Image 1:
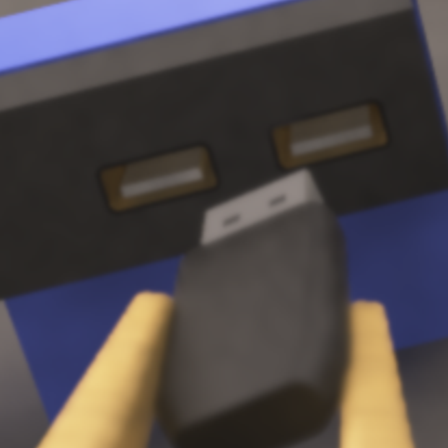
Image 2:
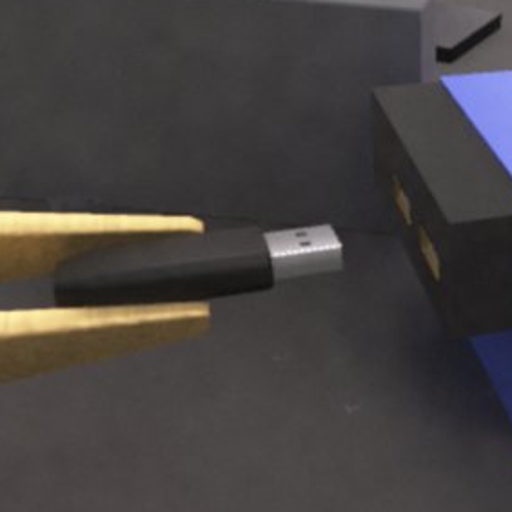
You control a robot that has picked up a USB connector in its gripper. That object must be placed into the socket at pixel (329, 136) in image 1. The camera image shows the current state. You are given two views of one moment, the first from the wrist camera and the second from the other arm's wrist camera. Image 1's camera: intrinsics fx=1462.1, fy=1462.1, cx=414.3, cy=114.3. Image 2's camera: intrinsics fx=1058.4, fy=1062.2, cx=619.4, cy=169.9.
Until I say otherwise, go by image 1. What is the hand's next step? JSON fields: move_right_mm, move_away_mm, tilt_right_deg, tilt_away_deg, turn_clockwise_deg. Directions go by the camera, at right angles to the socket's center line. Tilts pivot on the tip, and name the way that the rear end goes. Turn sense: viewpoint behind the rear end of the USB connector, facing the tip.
{"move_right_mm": 7.2, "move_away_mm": -2.6, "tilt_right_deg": 0, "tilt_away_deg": 0, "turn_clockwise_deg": 10}
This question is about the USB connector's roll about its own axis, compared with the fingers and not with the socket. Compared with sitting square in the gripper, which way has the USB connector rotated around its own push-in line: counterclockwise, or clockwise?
It has rotated counterclockwise, by 26 degrees.
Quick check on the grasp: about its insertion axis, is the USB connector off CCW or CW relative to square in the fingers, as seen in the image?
CCW
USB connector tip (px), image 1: [265, 206]
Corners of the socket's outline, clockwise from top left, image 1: [271, 128], [376, 102], [387, 143], [283, 169]
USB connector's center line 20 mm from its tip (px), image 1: [260, 290]
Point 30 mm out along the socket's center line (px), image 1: [335, 243]
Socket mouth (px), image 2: [429, 251]
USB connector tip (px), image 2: [337, 246]
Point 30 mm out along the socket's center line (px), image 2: [253, 278]
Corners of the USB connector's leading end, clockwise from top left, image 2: [330, 224], [342, 245], [344, 269], [332, 247]
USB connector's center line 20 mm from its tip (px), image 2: [218, 263]
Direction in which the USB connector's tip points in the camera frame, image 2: [0.91, -0.12, 0.39]
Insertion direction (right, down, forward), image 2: [0.91, -0.12, 0.39]
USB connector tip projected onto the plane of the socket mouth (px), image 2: [418, 234]
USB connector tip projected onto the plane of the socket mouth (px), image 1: [268, 156]
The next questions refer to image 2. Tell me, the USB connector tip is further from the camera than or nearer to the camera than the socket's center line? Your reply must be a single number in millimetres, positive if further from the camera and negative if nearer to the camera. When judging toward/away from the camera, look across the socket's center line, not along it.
7
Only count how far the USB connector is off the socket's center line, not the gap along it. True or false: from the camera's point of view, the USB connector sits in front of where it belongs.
False
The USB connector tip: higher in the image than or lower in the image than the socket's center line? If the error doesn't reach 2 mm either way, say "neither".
Higher
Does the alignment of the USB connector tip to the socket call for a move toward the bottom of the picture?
Yes
